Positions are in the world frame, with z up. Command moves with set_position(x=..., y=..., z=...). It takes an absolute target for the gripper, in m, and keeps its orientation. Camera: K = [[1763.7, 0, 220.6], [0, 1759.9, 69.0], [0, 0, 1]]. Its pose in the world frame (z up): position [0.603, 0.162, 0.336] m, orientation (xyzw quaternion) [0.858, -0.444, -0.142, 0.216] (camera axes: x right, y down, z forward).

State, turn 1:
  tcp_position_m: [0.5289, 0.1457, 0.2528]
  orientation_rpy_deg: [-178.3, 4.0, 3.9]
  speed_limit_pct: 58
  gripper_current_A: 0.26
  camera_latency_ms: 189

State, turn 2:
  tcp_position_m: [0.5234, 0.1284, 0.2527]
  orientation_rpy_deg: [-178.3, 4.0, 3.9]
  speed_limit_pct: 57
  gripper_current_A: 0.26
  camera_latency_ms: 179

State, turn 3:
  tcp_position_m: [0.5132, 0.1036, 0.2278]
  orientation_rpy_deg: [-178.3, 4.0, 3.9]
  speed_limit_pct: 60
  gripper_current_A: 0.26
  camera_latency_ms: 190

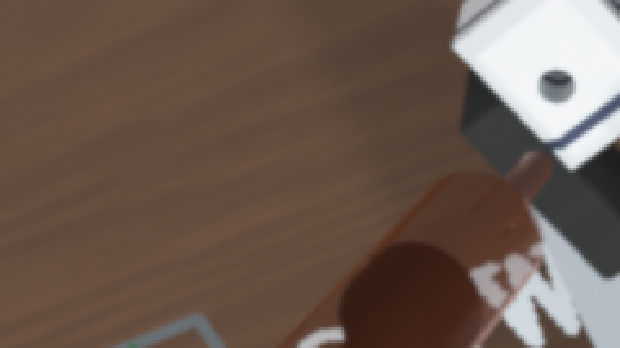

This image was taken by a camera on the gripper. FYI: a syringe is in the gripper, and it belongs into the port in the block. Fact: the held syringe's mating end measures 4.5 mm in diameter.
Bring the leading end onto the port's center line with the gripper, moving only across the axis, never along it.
set_position(x=0.5143, y=0.1030, z=0.2279)
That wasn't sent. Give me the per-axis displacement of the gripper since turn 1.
[-0.0157, -0.0421, -0.0250]
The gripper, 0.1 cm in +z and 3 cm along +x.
set_position(x=0.5432, y=0.1036, z=0.2288)
